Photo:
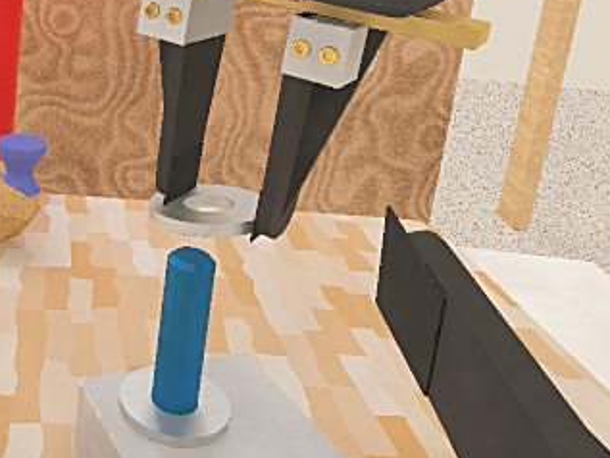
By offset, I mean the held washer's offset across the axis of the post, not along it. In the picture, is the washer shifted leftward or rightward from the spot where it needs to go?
It's shifted rightward.
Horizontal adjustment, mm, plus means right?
-4 mm
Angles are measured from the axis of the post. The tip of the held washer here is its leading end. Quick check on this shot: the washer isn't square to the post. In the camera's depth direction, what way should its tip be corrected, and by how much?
Away from the camera, 3°
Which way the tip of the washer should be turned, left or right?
It should be turned to the left.
